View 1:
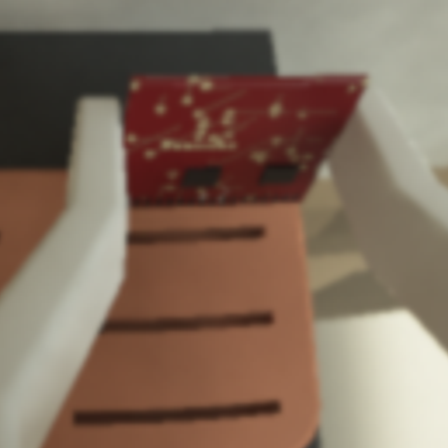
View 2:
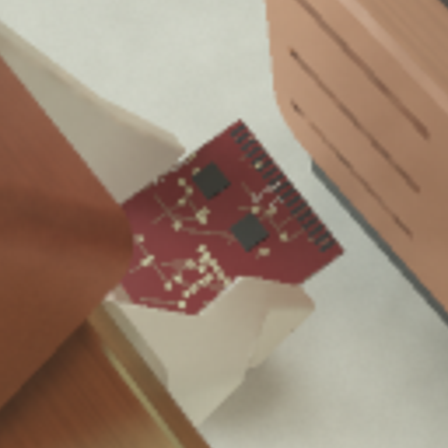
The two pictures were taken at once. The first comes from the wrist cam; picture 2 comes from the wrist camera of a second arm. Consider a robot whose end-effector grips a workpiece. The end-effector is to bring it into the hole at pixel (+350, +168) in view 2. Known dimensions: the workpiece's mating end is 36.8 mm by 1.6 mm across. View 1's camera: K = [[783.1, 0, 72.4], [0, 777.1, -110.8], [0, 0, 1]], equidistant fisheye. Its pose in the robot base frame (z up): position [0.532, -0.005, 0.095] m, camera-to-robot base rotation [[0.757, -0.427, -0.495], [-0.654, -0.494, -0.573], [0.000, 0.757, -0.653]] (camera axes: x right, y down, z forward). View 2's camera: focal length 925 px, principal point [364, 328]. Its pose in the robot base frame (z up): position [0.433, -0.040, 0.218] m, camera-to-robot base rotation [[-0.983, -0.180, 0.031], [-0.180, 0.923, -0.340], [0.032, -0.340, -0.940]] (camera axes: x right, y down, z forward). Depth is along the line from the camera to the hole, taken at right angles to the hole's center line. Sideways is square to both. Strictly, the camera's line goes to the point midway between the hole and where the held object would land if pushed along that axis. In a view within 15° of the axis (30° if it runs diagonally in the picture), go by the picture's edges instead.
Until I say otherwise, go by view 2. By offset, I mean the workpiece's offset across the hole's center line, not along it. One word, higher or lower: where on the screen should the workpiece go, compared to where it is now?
lower
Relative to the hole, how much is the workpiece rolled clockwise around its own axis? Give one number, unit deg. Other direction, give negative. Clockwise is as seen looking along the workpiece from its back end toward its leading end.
0
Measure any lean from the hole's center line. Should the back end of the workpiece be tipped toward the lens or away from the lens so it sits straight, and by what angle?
Toward the lens, 10°
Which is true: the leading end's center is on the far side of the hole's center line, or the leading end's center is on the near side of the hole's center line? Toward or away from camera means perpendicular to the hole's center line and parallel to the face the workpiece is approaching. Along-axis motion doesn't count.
Far side
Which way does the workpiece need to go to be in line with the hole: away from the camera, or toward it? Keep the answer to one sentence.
It needs to go toward the camera.
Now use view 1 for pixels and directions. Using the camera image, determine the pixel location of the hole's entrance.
[170, 236]
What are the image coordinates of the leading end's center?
[207, 203]
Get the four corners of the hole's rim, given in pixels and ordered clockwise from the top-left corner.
[73, 231], [264, 224], [266, 238], [73, 245]
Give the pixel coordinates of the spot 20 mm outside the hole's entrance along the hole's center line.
[183, 206]
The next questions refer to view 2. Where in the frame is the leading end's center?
[292, 183]
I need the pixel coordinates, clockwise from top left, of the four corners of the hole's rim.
[292, 100], [411, 232], [410, 239], [293, 107]
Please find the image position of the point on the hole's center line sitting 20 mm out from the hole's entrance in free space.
[270, 223]
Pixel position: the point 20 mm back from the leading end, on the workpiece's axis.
[212, 241]
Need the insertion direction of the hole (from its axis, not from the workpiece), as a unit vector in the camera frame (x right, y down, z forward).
[0.78, -0.58, 0.24]
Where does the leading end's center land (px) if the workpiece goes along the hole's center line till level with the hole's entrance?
[332, 156]
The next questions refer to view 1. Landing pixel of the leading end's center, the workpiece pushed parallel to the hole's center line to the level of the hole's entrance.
[199, 218]
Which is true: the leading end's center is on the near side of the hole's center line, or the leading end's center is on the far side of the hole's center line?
Far side
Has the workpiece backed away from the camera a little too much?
Yes
